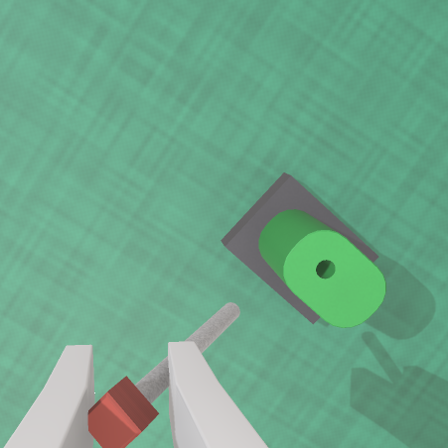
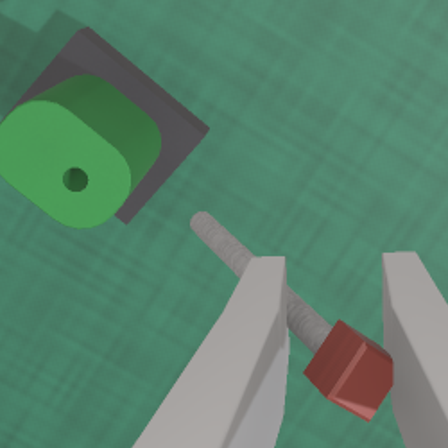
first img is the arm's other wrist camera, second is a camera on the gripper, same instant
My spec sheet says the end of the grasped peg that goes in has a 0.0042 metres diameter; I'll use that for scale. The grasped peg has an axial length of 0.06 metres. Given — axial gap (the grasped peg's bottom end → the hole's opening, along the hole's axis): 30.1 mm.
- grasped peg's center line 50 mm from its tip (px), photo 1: (137, 399)
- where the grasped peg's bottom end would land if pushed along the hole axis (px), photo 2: (221, 173)
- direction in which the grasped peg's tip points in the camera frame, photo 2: [-0.50, -0.16, 0.85]
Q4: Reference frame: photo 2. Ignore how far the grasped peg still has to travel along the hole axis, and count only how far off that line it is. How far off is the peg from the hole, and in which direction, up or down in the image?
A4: 1.2 mm up
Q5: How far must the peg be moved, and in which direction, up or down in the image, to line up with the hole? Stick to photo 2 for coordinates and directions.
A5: 1.2 mm down
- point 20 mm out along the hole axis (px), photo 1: (351, 291)
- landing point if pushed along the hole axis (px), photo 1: (213, 274)
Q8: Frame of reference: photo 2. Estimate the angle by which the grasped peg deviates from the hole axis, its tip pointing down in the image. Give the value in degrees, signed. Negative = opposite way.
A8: -1
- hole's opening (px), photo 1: (325, 269)
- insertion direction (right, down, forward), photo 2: [-0.03, -0.17, 0.99]
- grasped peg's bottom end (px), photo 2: (200, 221)
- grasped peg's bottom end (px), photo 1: (232, 310)
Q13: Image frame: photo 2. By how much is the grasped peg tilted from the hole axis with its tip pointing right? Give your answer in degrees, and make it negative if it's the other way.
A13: -28
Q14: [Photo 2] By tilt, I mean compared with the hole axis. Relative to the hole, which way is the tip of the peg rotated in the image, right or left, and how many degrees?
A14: Left, 28 degrees
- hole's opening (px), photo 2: (75, 179)
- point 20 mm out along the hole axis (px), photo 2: (43, 210)
